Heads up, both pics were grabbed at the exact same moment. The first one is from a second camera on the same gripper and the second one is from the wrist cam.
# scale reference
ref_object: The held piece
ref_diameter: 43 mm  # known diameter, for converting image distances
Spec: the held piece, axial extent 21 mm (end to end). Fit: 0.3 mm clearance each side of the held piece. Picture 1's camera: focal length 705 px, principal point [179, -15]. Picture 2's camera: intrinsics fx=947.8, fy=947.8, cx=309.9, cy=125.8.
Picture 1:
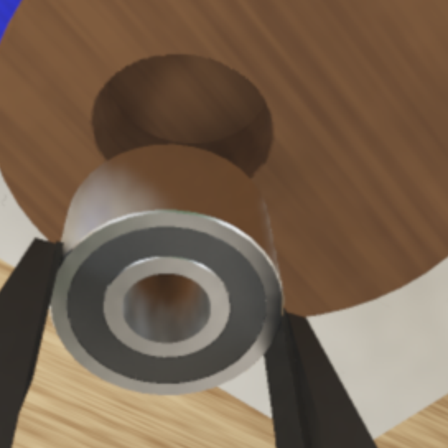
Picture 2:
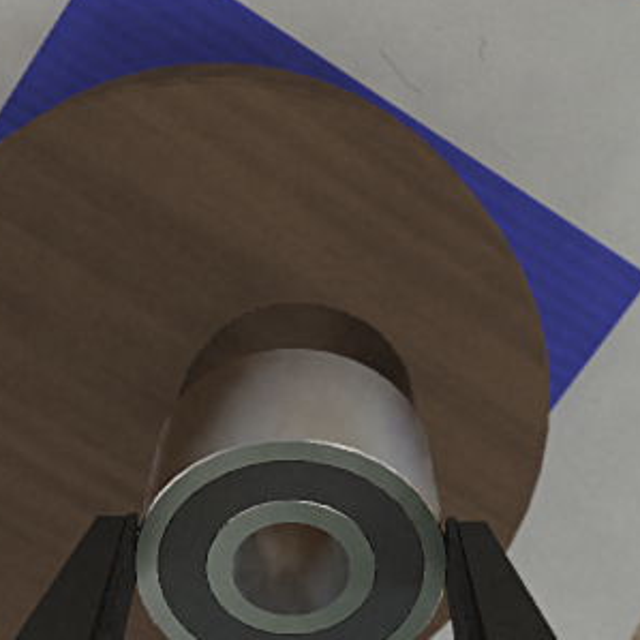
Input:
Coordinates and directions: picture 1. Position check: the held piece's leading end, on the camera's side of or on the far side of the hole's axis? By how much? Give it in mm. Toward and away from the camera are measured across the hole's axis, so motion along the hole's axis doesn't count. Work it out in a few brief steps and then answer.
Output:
Picture 1: leading end at [168, 232], hole at [181, 130]
Picture 2: leading end at [293, 466], hole at [297, 415]
Let g be the gap along the axis, d the offset away from picture 1's camera, and s the offset to the right in picture 1
s ≈ -0.1 mm
In picture 1 it looks 21.1 mm out along the axis: 0.64 g + 0.77 d = 21.1
In picture 2 it looks 7.6 mm out along the axis: 0.45 g - 0.87 d + 0.18 s = 7.6
Solving: g = 26.8 mm, d = 5.1 mm
Answer: far side, 5.1 mm

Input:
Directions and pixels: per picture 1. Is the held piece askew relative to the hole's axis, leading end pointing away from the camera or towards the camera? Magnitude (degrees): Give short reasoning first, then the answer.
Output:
Leading end at [168, 232]
20 mm back along its center line: [166, 305]
If it were straight, that would be at [157, 316]
The difference has a component of 11.1 px towards the camera
At about 3.56 px/mm, that's 11.1 / 3.56 = 3.1 mm
Its back end leans asin(3.1 / 20) = 9° that way, so its leading end points away from the camera
Answer: away, 9°

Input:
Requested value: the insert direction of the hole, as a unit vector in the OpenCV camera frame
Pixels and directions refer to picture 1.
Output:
[0.08, -0.47, 0.88]

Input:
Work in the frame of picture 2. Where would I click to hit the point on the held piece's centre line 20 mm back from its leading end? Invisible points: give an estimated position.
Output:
[291, 564]

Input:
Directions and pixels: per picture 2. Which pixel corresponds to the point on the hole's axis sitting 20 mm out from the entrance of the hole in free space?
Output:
[299, 473]

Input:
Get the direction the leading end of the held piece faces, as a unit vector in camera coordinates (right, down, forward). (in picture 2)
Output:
[0.00, -0.34, 0.94]

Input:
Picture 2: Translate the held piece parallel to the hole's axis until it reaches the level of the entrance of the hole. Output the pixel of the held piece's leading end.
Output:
[291, 390]

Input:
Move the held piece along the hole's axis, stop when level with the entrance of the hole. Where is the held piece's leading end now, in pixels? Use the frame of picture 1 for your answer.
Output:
[179, 147]
